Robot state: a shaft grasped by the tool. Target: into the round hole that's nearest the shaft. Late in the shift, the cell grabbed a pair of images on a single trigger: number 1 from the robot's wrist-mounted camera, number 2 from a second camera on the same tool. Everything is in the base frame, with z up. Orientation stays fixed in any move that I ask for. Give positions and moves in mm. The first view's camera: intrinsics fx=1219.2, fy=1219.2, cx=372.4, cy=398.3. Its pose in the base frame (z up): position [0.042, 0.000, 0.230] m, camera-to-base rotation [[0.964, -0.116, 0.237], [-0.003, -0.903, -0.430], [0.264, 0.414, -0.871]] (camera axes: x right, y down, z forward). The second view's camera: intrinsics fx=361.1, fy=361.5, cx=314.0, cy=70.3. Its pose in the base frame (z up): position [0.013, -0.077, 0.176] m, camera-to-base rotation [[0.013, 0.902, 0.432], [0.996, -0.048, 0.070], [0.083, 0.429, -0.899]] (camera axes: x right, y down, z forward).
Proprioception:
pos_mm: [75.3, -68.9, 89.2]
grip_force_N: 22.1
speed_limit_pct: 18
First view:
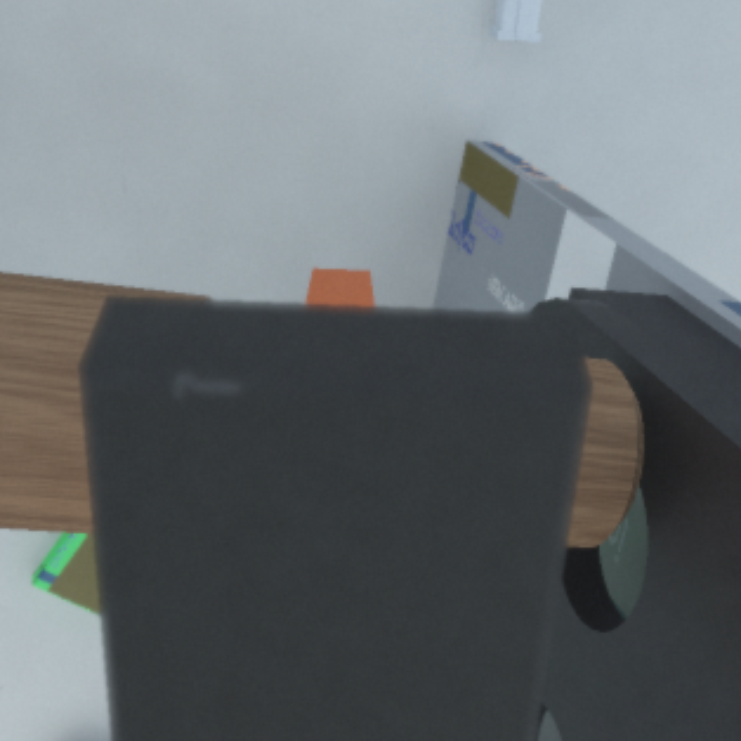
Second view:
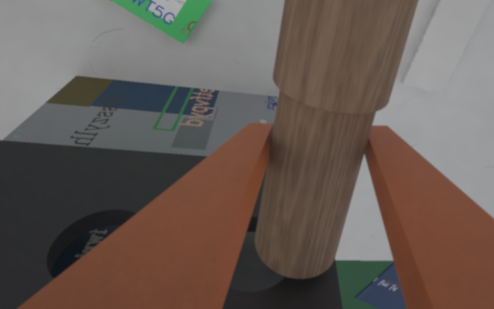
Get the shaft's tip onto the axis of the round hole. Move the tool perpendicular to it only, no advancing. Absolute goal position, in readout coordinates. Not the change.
[73.0, -81.6, 89.4]
